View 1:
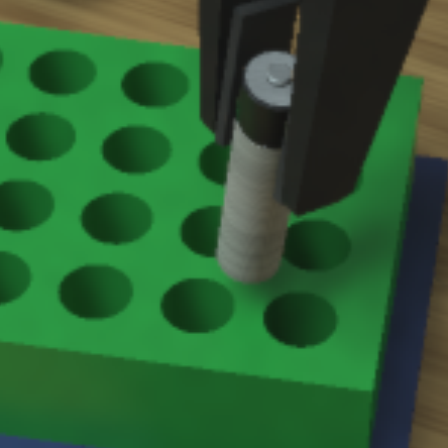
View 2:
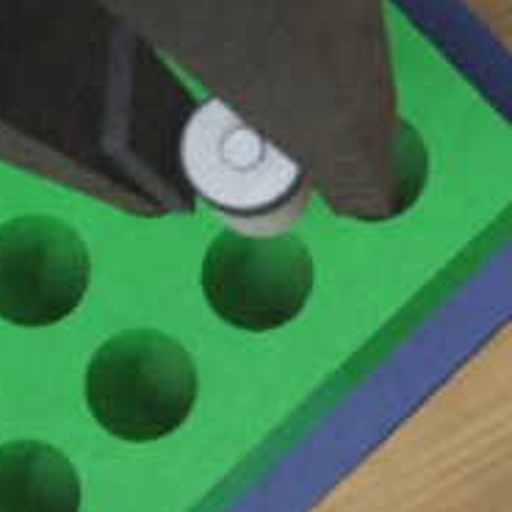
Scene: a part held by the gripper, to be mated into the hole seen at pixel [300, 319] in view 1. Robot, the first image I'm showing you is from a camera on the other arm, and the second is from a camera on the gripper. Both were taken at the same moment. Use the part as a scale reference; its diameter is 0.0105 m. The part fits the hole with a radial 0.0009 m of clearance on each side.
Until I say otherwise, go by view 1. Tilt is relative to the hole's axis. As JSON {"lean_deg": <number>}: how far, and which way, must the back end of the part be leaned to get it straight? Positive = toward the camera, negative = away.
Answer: {"lean_deg": -9}

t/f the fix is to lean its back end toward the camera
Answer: false

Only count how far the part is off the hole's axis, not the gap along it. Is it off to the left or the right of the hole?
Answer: left

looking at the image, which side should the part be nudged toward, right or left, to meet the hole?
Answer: right

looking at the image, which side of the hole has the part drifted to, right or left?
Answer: left

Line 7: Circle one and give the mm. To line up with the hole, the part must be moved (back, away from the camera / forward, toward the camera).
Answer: Forward, toward the camera, 6 mm

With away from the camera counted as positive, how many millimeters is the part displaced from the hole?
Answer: 6 mm

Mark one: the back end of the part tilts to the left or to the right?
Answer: right

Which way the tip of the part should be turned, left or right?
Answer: It should be turned to the right.

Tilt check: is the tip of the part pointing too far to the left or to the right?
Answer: left
